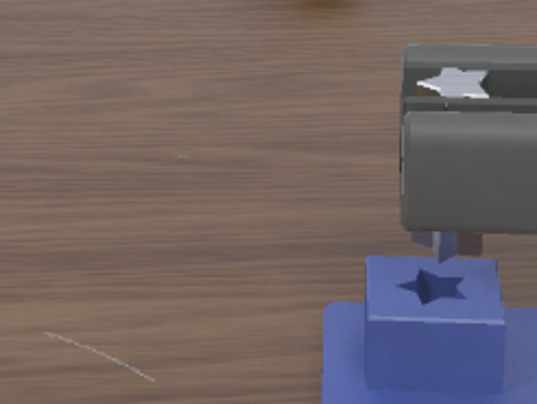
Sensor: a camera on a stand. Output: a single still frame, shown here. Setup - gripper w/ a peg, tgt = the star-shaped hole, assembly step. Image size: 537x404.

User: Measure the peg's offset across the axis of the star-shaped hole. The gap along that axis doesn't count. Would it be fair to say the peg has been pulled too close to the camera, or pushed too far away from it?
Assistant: pulled

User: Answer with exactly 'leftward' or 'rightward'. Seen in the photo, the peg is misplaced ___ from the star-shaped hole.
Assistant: rightward

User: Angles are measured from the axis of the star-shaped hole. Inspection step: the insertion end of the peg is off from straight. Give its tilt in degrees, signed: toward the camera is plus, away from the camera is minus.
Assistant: -12°
